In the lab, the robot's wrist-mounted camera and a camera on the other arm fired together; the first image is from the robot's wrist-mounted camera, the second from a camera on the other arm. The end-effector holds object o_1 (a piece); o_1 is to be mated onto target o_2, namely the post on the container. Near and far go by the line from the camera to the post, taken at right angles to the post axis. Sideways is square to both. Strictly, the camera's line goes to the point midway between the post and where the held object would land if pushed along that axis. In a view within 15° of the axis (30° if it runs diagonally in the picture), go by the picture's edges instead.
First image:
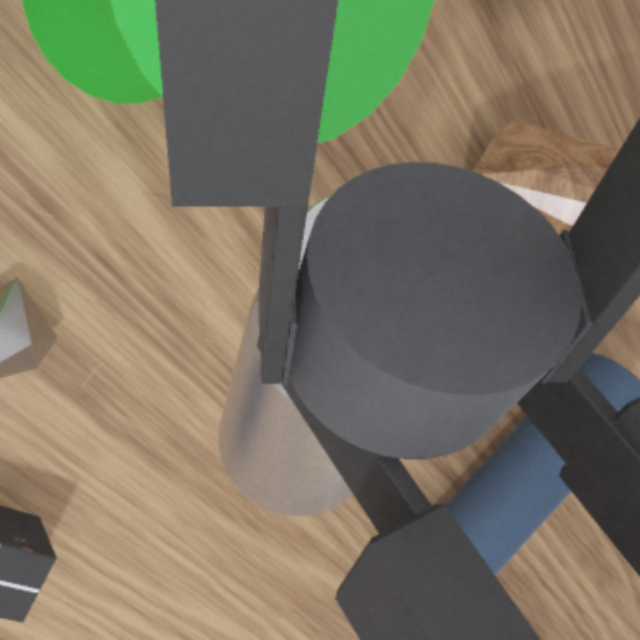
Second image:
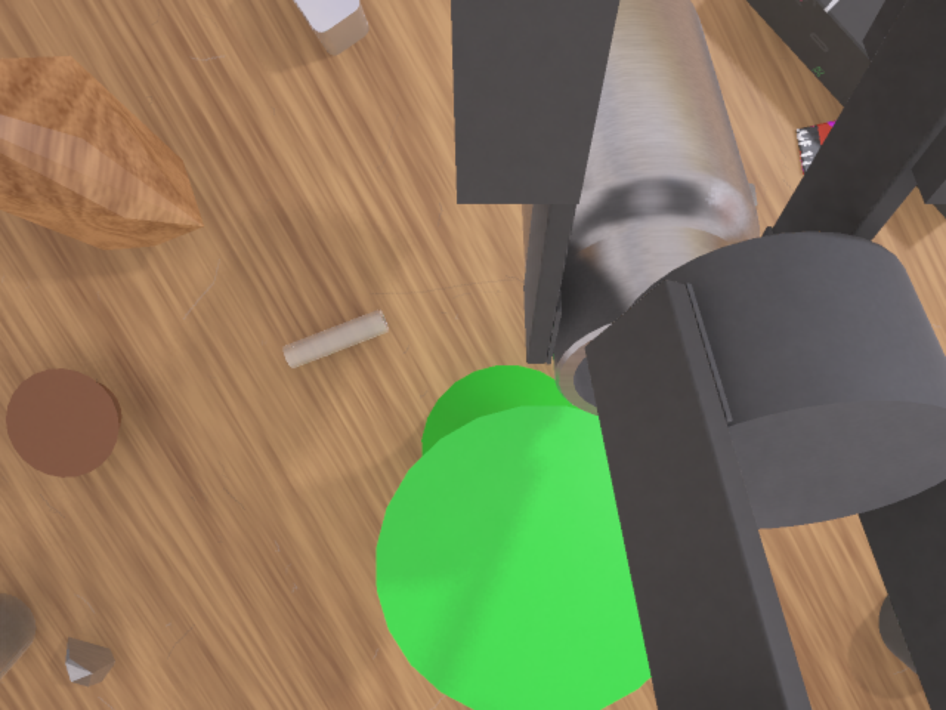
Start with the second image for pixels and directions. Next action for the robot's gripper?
Shift the piece 15.0 mm left and 12.8 mm away from the camera. Then push it straight on.
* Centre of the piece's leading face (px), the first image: (397, 349)
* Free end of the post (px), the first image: (383, 259)
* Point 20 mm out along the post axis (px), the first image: (420, 184)
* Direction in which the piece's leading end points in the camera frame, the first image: [-0.10, 0.45, 0.89]
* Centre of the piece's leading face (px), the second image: (754, 324)
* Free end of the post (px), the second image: (659, 375)
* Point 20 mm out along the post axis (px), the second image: (678, 490)
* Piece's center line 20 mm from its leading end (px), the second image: (792, 453)
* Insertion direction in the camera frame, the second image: [0.00, -0.84, 0.54]
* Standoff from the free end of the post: 2.1 mm
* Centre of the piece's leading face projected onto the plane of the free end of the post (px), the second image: (751, 312)
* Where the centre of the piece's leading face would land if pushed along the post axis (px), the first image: (393, 355)
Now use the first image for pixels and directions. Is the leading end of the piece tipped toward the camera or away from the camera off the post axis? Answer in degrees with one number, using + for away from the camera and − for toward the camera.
1
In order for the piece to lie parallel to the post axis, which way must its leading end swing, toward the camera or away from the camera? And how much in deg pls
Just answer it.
Toward, 1°
